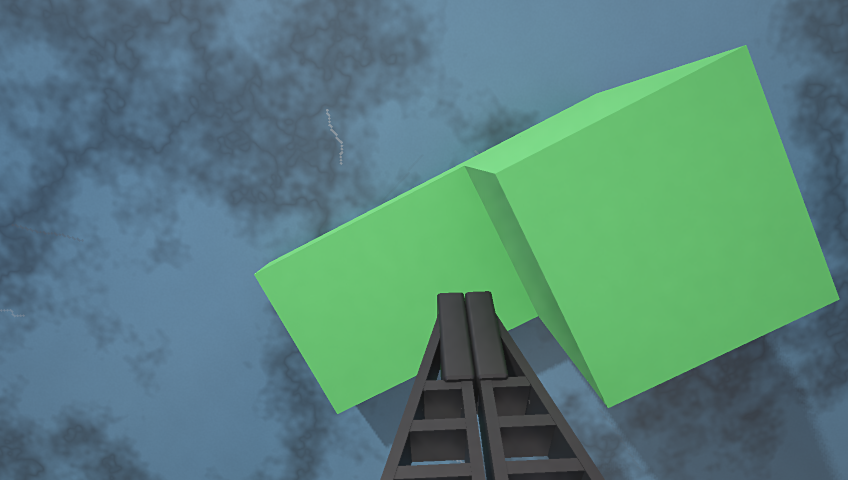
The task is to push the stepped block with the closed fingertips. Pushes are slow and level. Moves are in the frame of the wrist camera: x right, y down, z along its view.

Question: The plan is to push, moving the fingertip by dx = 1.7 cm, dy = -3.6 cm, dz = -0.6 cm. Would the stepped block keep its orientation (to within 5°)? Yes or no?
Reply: No

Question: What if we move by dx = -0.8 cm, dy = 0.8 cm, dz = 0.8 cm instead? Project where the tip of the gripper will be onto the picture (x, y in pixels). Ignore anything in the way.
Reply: (427, 339)
